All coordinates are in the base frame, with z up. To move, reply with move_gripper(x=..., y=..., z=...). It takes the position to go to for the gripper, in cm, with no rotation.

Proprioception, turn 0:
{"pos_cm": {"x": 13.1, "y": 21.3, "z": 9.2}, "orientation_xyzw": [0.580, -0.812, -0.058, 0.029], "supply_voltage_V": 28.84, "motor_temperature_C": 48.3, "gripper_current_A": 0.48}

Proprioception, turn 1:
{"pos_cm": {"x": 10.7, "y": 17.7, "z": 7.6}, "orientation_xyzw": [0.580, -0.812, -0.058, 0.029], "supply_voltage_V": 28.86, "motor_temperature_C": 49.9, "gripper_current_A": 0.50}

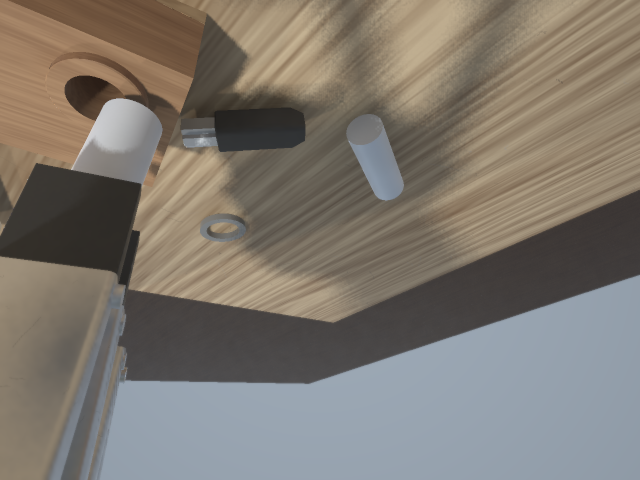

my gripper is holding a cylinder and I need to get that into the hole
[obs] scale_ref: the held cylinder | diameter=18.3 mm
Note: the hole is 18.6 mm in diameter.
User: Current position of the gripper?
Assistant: {"x": 10.7, "y": 17.7, "z": 7.6}
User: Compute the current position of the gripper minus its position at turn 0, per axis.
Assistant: {"x": -2.4, "y": -3.6, "z": -1.6}
